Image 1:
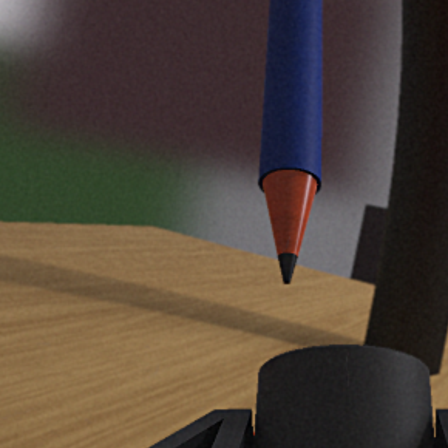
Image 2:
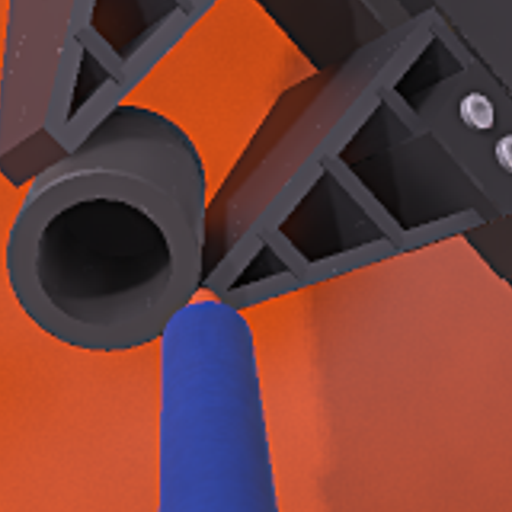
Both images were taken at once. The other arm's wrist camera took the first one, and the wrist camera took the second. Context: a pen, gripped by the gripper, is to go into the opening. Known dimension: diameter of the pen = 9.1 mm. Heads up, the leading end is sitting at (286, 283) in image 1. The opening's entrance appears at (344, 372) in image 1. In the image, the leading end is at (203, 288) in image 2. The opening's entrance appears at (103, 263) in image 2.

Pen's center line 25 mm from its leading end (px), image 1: (291, 129)
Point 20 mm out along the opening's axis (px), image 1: (344, 243)
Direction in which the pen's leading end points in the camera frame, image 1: [0.02, 0.86, -0.50]
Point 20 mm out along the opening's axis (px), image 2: (85, 333)
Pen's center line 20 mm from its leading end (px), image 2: (208, 363)
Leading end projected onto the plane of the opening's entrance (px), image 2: (205, 259)
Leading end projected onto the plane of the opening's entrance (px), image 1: (283, 349)
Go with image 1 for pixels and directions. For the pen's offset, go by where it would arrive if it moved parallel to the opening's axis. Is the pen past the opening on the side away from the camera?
No
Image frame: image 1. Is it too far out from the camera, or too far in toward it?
Too far in toward the camera, 9.0 mm.
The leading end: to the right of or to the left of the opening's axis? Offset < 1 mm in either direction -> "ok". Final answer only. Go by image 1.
Left
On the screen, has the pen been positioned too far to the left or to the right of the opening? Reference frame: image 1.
It has been positioned too far to the left.
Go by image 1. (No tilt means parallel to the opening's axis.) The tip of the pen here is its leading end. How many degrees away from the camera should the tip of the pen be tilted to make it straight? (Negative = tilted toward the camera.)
-2°
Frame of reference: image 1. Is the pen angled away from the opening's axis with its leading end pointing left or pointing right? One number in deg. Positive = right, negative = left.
+1
